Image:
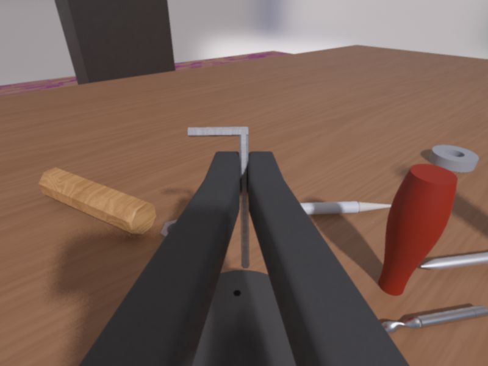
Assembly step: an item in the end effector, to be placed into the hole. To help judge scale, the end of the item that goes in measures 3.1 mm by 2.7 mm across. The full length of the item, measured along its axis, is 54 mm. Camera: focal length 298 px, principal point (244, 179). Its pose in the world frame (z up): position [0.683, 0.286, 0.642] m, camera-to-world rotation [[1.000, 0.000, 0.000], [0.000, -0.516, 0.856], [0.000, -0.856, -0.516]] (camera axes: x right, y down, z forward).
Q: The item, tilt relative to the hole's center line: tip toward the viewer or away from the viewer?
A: Toward

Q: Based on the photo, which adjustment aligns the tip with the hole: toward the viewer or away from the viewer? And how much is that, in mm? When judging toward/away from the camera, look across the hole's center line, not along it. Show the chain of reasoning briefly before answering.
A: Tip at (245, 266), hole at (237, 293)
Gap along the axis ≈ 13.7 mm
Pushed straight in, it lands at (245, 290)
Its miss has a component of 2.7 px away from the viewer
Scale that way ≈ 2.05 px/mm
Offset = 2.7 / 2.05 = 1.3 mm
Final answer: Toward, 1.3 mm

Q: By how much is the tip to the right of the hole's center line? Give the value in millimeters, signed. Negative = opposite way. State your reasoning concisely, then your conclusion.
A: Tip at (245, 266), hole at (237, 293)
Gap along the axis ≈ 13.7 mm
Pushed straight in, it lands at (245, 290)
Its miss has a component of 8.1 px to the right
Scale that way ≈ 2.44 px/mm
Offset = 8.1 / 2.44 = 3.3 mm
Final answer: 3.3

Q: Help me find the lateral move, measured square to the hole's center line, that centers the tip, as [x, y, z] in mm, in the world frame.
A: [-3.3, -1.4, 0.0]

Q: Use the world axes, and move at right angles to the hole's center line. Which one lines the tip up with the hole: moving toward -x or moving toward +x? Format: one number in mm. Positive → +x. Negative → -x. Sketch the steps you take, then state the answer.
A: Move to the right ≈ -3.3 mm, along [1.00, 0.01, 0.00]
Move away from the viewer ≈ -1.3 mm, along [-0.01, 1.00, 0.00]
x: -3.3 × 1.0 + -1.3 × -0.01 = -3.3 mm
Final answer: -3.3

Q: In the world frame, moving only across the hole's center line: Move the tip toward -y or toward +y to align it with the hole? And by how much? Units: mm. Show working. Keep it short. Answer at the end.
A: Move to the right ≈ -3.3 mm, along [1.00, 0.01, 0.00]
Move away from the viewer ≈ -1.3 mm, along [-0.01, 1.00, 0.00]
y: -3.3 × 0.01 + -1.3 × 1.0 = -1.3 mm
Final answer: -y, 1.3 mm

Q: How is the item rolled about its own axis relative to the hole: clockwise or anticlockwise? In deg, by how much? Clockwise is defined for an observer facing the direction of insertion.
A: Can't tell exactly from this view: probably between 14 deg clockwise and 23 deg anticlockwise. I'd look again from closer, or from another side.
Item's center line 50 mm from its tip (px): (243, 138)
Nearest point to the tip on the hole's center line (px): (236, 269)
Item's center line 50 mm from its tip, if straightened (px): (245, 149)
